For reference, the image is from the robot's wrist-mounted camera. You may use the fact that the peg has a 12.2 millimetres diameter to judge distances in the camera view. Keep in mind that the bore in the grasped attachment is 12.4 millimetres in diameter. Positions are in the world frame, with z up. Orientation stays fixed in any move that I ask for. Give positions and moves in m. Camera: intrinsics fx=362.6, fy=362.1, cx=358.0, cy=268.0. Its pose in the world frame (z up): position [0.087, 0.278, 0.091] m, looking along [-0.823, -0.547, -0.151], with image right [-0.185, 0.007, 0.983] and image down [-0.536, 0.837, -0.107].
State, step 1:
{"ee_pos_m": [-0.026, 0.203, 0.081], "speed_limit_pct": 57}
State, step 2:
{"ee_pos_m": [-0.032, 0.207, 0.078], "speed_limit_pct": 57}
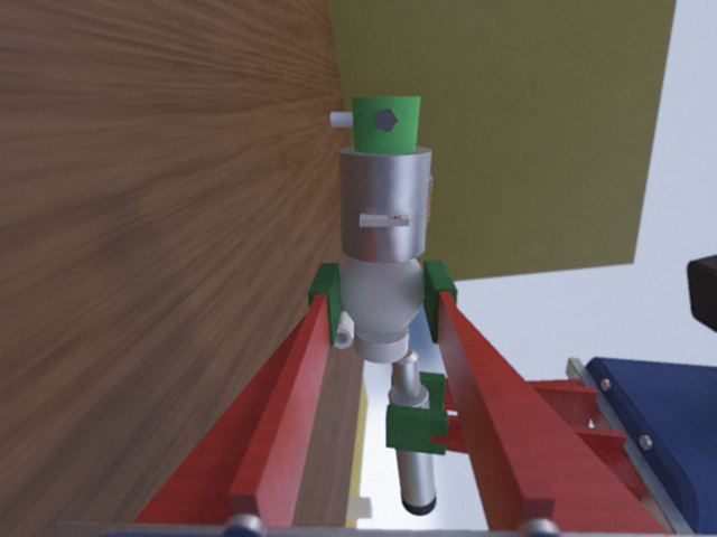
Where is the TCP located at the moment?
[-0.032, 0.207, 0.078]
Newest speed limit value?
57%
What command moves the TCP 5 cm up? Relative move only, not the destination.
[0.000, 0.000, 0.050]
